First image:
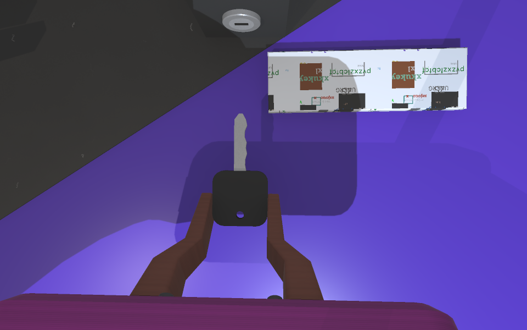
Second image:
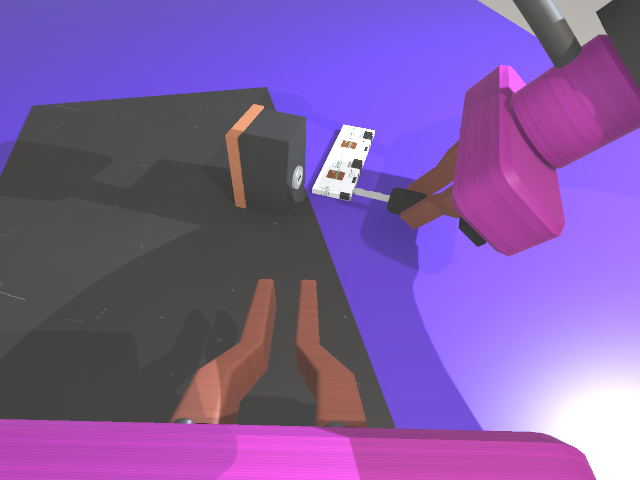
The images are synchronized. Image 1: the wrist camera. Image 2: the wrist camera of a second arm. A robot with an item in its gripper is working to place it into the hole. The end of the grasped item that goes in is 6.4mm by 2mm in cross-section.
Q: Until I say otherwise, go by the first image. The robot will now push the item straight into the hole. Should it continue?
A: Yes. It's lined up and straight, so push it straight in.
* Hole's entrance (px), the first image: (241, 24)
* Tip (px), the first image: (240, 113)
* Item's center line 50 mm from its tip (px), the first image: (240, 212)
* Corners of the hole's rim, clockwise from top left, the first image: (234, 23), (248, 23), (248, 25), (234, 25)
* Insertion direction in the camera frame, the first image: [0.01, -1.00, -0.04]
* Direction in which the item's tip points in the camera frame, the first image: [0.01, -1.00, -0.04]
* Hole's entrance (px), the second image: (299, 178)
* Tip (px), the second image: (353, 190)
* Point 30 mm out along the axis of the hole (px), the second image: (335, 186)
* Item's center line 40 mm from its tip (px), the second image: (404, 202)
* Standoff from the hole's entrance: 44.2 mm
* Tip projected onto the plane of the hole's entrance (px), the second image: (299, 177)
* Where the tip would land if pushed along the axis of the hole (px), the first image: (241, 24)
